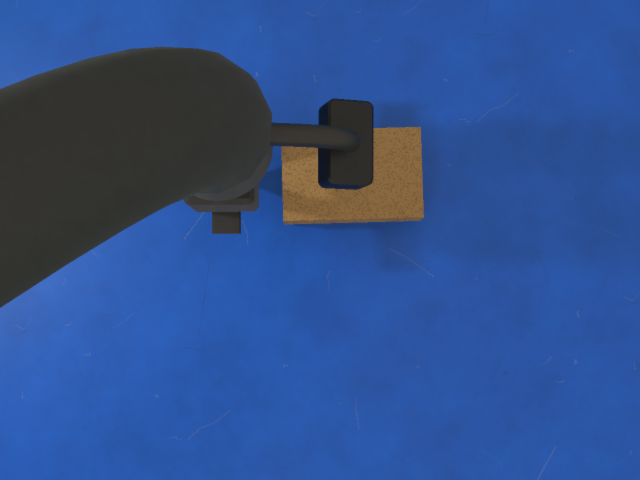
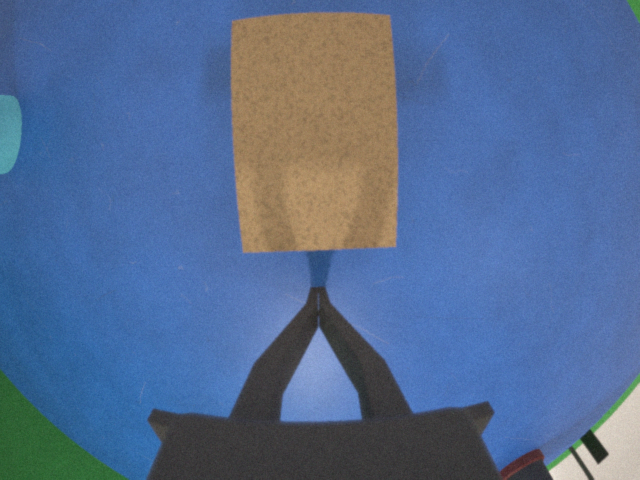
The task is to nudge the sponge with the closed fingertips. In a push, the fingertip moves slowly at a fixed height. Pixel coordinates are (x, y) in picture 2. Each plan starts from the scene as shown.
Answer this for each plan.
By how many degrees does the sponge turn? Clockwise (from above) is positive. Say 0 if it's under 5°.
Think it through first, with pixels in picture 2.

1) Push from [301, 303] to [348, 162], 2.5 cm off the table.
Center of mass: [314, 129]
Looking along the push, its line passes 1.9 cm right of the center of mass.
Pushing on the right turns it counterclockwise.
Answer: -11

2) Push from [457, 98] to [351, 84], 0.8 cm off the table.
Center of mass: [314, 129]
Looking along the push, its line passes 2.5 cm right of the center of mass.
Pushing on the right turns it counterclockwise.
Answer: -15

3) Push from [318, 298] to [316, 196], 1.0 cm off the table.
Center of mass: [314, 129]
The line of the push goes through the center of mass.
That leaves almost no lever to turn it.
Answer: 0

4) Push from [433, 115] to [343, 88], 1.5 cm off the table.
Center of mass: [314, 129]
Looking along the push, its line passes 2.3 cm right of the center of mass.
Pushing on the right turns it counterclockwise.
Answer: -17
